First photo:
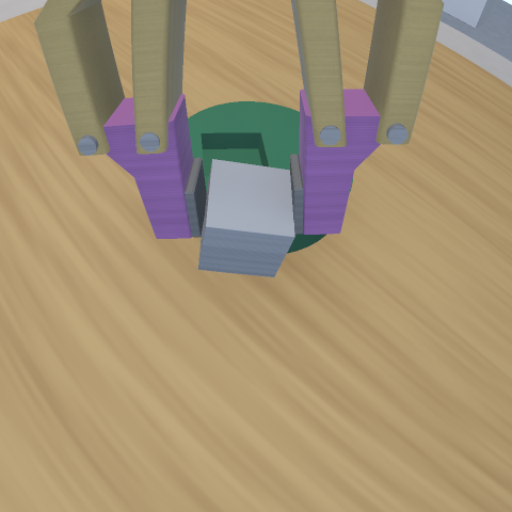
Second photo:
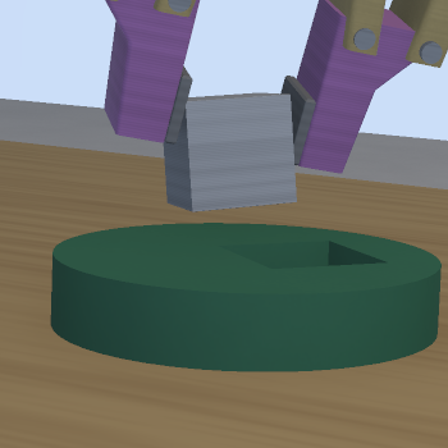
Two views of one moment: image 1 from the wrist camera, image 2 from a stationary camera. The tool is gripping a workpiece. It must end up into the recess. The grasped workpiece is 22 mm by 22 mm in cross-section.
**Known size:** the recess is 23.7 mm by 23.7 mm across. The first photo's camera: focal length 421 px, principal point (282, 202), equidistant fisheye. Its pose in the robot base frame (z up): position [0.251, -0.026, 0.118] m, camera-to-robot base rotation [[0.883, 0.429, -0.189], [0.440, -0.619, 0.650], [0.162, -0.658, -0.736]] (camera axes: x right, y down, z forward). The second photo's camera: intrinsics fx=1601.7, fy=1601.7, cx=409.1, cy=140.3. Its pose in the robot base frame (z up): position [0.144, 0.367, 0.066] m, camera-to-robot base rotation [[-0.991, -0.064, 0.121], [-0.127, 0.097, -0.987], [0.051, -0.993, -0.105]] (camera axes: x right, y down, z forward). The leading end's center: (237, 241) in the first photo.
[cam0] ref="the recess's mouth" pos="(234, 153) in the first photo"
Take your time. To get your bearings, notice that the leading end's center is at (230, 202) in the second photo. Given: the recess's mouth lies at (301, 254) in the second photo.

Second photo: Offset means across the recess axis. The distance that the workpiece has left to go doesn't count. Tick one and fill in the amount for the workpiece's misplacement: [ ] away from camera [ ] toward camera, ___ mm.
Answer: Away from camera, 40 mm

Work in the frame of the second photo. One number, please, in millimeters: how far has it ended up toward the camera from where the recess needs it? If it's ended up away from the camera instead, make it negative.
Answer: -40 mm

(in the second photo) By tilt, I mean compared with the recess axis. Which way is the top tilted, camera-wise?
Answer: Away from the camera.

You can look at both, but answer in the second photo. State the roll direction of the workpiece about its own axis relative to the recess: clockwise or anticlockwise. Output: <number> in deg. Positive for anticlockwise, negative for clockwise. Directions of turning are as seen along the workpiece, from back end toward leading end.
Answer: -8

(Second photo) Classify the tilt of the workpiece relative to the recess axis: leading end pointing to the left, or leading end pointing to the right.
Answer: Right

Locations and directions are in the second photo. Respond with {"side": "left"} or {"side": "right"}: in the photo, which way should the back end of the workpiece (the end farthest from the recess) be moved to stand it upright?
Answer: {"side": "right"}

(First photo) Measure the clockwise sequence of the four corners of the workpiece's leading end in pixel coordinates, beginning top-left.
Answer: (203, 207), (272, 215), (274, 277), (198, 269)

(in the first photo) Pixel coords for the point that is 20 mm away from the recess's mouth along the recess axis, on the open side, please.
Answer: (239, 109)

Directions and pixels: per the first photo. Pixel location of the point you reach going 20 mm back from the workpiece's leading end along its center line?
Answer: (250, 201)

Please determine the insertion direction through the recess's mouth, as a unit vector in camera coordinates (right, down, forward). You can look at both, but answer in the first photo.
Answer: [-0.16, 0.66, 0.74]

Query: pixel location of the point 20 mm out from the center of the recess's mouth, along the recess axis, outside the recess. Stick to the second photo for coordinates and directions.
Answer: (306, 147)

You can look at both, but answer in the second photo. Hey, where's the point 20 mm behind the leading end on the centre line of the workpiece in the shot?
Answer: (224, 107)

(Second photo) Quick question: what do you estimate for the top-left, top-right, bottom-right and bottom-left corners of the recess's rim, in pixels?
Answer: (217, 245), (329, 240), (388, 262), (271, 269)

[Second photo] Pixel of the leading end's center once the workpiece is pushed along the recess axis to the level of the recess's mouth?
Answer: (230, 217)

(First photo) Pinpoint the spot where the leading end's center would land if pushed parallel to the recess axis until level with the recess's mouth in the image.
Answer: (236, 247)

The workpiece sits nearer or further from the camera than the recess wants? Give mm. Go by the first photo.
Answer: Nearer, 42 mm.
